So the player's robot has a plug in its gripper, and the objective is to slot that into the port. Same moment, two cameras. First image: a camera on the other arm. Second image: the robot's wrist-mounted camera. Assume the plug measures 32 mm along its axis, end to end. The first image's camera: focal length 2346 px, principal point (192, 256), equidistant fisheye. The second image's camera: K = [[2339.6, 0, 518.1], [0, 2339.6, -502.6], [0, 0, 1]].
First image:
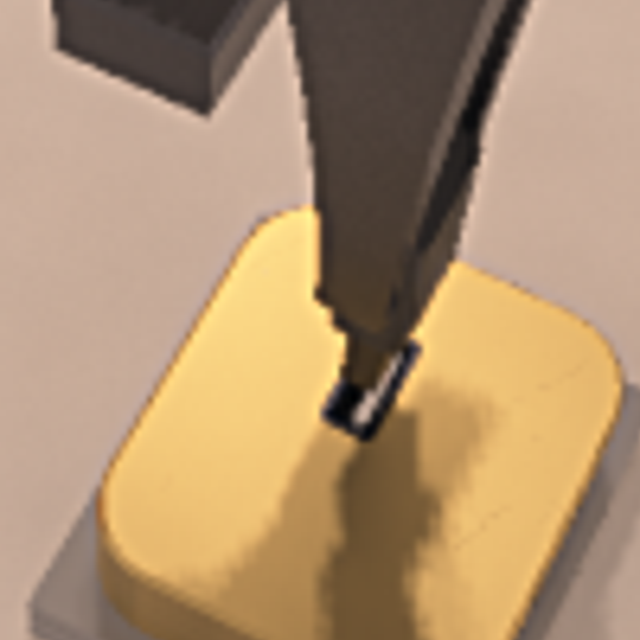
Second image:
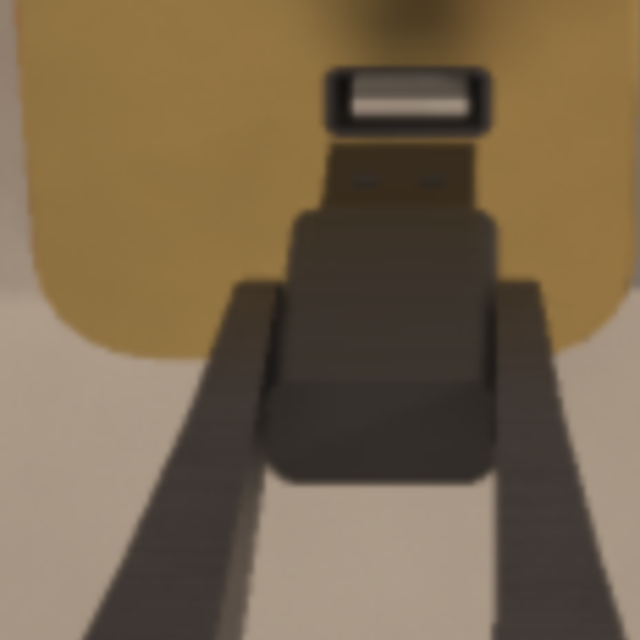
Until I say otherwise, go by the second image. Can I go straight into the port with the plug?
Yes. It's lined up and straight, so slide it straight in.
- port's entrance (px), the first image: (371, 381)
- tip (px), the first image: (380, 343)
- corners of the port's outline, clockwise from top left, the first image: (374, 327), (416, 347), (367, 436), (325, 416)
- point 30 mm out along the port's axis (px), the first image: (402, 240)
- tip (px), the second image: (403, 162)
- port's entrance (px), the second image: (408, 102)
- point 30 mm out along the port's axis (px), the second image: (389, 328)
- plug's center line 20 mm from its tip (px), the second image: (390, 319)
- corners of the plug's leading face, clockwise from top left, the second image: (328, 138), (476, 138), (476, 186), (329, 186)
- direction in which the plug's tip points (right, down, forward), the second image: [0.00, -0.30, 0.95]
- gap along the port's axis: 8.9 mm
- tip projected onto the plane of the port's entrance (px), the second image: (407, 102)
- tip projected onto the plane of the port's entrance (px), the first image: (371, 381)
